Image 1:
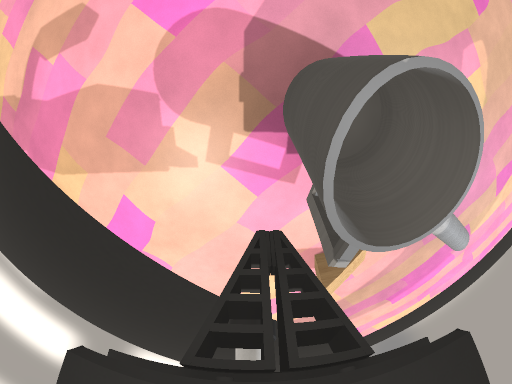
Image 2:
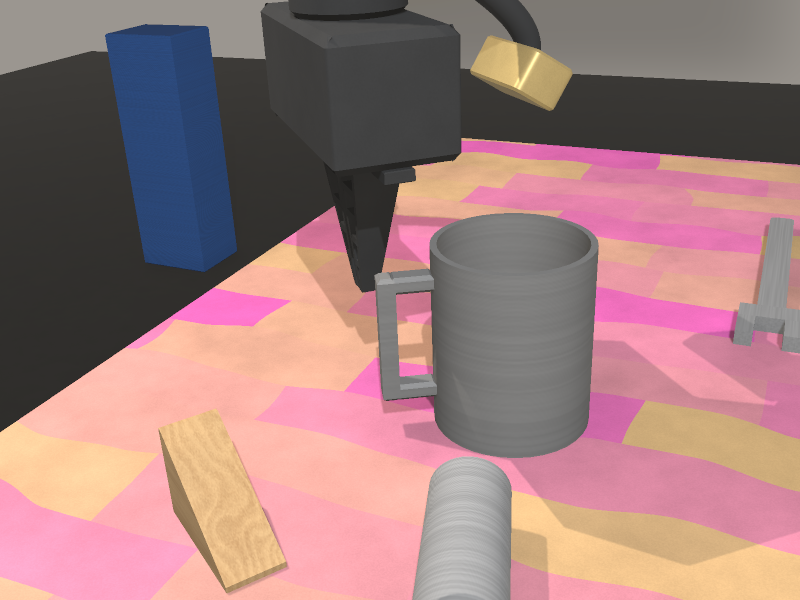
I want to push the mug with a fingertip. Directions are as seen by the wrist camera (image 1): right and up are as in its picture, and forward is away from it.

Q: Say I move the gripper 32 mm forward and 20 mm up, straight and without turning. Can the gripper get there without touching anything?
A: Yes.

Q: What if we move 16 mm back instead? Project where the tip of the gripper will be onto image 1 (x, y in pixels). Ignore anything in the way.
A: (270, 242)

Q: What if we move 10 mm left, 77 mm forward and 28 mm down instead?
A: (253, 248)

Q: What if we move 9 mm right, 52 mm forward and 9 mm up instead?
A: (275, 212)

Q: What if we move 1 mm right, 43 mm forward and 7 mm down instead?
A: (267, 233)

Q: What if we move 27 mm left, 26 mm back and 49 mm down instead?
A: (218, 331)

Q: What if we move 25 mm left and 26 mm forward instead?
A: (230, 228)

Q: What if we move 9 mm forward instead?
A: (267, 233)

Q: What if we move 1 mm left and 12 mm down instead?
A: (266, 254)
